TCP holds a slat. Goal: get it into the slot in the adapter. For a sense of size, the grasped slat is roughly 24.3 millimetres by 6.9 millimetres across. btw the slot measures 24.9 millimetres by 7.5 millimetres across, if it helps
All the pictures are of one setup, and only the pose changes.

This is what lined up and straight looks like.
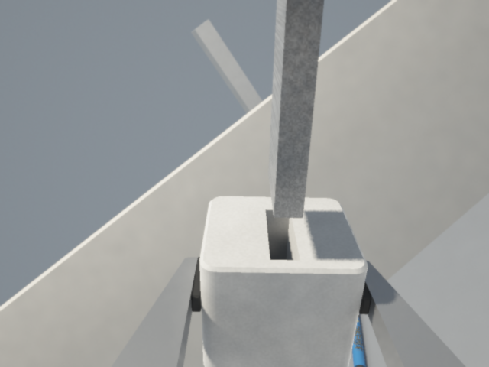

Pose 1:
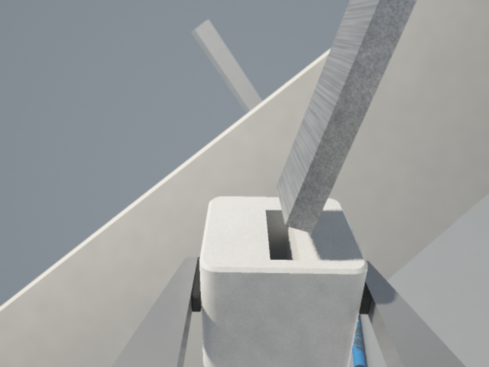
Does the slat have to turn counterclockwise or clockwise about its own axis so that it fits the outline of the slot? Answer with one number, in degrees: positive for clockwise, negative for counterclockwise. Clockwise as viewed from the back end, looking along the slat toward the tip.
0
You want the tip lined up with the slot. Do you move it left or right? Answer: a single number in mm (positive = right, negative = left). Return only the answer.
-2.5
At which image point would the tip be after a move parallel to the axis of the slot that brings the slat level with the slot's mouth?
[290, 233]
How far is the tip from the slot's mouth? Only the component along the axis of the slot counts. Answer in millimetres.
7.8 mm

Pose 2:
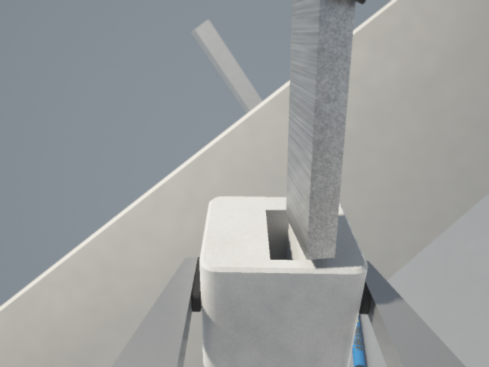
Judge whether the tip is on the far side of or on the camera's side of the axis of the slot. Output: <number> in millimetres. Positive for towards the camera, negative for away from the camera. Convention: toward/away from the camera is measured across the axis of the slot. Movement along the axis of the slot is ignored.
+2.2
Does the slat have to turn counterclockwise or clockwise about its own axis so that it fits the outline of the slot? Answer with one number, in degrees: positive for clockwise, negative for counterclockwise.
+6
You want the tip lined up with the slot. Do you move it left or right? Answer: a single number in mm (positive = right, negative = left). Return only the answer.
-7.2
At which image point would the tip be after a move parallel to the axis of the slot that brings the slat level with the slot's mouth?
[307, 239]
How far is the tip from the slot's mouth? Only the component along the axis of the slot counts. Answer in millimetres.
1.4 mm

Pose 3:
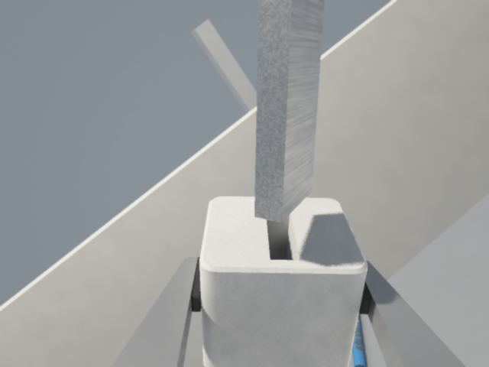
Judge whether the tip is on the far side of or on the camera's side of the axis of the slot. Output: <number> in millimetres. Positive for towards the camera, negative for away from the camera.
+2.6
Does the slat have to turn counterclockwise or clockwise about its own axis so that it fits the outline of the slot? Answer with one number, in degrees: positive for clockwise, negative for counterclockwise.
-25
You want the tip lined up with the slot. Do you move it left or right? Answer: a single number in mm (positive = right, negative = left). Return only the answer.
-0.6
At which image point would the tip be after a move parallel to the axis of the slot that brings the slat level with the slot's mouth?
[283, 237]
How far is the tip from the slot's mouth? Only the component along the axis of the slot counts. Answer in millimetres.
10.5 mm

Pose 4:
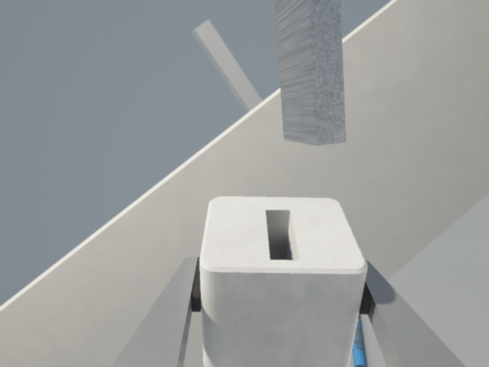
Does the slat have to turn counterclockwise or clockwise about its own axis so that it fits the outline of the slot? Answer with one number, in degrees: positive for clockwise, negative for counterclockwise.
+12
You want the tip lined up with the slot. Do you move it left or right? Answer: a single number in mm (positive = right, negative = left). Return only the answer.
-5.8
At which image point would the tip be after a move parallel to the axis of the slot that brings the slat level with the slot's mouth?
[302, 233]
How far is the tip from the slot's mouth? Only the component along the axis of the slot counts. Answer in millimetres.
26.9 mm
